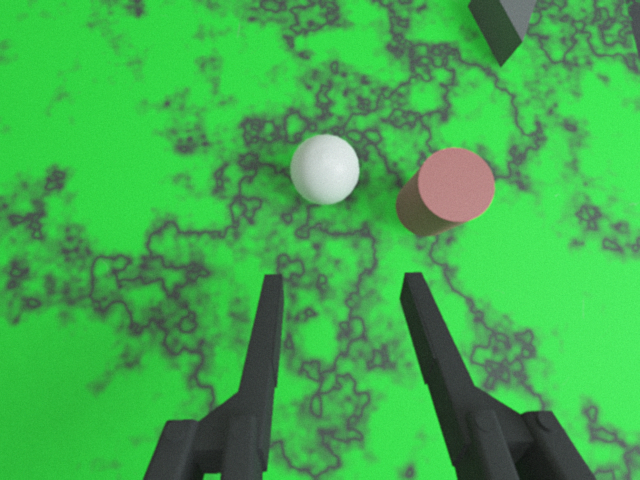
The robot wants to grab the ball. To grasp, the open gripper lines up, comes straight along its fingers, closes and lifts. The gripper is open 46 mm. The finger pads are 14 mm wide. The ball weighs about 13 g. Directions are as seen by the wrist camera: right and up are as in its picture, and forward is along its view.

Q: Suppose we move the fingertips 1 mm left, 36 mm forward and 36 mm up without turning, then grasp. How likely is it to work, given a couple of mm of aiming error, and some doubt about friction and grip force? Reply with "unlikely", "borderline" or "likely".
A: unlikely
